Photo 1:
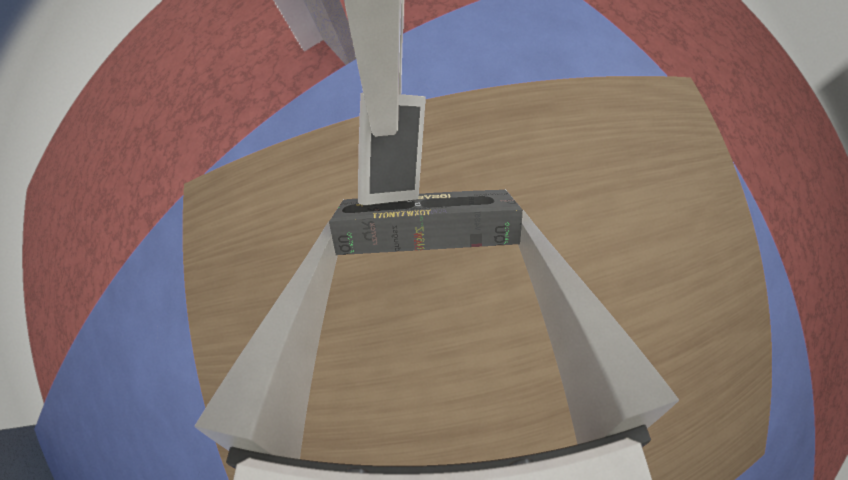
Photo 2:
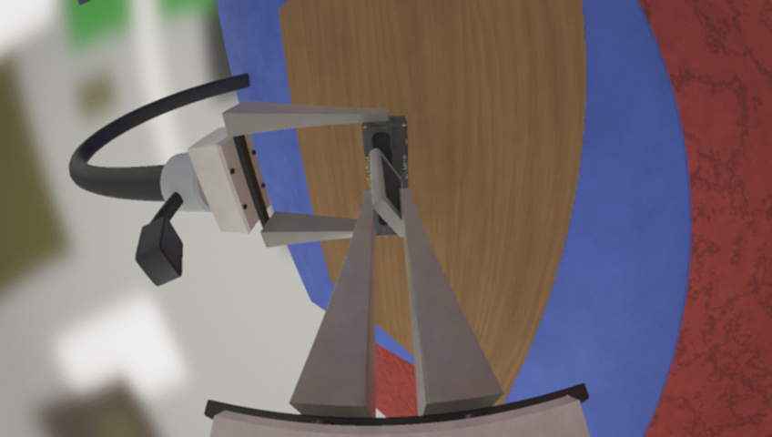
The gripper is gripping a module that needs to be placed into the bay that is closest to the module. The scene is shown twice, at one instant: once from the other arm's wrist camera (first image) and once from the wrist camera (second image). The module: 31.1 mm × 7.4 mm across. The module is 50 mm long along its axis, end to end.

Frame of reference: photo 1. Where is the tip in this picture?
x=389, y=199
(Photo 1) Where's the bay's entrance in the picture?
x=378, y=206
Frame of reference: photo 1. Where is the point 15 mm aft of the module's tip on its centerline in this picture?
x=390, y=169
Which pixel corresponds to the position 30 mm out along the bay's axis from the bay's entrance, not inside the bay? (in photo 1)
x=371, y=145
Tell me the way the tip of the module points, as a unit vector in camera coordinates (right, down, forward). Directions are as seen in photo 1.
[-0.07, 0.90, 0.43]
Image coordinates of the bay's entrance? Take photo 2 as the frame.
x=382, y=157
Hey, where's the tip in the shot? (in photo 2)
x=385, y=166
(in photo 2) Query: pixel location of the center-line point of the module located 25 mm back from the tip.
x=388, y=189
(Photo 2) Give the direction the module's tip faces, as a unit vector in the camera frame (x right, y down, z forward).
[-0.06, -0.72, 0.70]
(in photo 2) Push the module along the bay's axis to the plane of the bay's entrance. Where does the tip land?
x=385, y=164
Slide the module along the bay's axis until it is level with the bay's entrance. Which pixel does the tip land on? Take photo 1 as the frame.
x=389, y=204
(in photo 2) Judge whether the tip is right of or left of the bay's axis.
right
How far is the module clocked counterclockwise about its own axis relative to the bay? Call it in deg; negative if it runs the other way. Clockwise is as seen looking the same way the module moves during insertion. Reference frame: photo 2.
30.1
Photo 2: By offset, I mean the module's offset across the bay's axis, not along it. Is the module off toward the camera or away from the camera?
away from the camera
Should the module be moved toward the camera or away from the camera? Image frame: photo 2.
toward the camera
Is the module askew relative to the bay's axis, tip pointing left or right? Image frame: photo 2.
left
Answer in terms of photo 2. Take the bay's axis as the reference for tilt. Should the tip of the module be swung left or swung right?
It should be swung right.
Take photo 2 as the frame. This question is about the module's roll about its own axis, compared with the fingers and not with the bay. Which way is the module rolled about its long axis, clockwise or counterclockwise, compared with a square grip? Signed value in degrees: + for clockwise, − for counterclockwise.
-29.9
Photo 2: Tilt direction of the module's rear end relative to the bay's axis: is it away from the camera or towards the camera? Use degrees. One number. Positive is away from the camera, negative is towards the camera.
7.6
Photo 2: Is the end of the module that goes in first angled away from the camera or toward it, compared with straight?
toward
